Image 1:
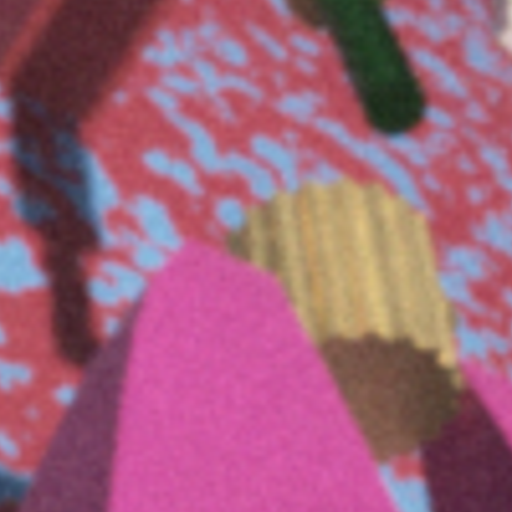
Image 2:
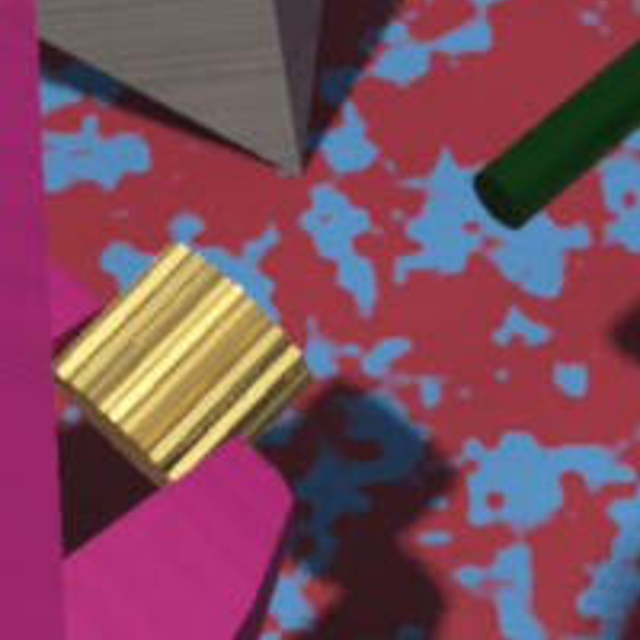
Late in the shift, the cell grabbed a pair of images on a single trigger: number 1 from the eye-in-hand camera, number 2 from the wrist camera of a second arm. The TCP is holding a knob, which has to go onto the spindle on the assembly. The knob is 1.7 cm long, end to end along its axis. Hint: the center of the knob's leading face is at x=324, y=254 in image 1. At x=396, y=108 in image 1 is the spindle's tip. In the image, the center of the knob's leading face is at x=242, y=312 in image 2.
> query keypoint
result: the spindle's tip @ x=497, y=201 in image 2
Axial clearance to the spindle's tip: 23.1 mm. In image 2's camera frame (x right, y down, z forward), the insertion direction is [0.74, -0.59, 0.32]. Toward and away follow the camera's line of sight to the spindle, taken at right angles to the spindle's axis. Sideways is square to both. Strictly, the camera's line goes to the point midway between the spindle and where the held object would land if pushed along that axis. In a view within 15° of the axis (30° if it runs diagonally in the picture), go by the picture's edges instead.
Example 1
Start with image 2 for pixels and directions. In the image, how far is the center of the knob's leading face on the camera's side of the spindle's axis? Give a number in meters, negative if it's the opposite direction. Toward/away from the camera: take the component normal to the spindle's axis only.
-0.0098
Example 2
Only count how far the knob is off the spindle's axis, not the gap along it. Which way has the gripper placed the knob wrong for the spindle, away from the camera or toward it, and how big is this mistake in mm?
Away from the camera, 9.8 mm.
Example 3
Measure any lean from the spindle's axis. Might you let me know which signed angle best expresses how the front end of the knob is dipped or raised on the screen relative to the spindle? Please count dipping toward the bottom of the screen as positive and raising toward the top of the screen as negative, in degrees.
-6.4°
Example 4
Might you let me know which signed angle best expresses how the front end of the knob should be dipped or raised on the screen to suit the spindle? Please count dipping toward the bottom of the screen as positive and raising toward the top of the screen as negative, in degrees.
+6.4°
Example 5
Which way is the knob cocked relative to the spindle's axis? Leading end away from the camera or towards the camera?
Towards
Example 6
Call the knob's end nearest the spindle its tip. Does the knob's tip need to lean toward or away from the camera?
It needs to lean away from the camera.
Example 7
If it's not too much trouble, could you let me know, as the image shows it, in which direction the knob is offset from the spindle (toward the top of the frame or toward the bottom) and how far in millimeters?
Toward the top of the frame, 7.3 mm
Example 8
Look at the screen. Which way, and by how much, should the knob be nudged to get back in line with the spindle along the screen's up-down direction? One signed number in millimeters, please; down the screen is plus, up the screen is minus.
+7.3 mm
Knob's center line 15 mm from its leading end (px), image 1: x=346, y=390
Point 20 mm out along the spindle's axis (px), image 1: x=448, y=226
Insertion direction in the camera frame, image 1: [-0.01, -0.62, 0.78]
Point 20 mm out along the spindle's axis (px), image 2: x=342, y=330
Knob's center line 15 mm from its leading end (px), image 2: x=132, y=425
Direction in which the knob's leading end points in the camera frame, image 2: [0.69, -0.70, 0.18]
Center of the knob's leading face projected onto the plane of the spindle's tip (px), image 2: x=417, y=169
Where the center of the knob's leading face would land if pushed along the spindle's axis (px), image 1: x=276, y=113
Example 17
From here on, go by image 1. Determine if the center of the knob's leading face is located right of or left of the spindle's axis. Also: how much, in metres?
Left, 0.0112 m
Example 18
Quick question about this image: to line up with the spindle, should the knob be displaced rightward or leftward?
It should be displaced rightward.
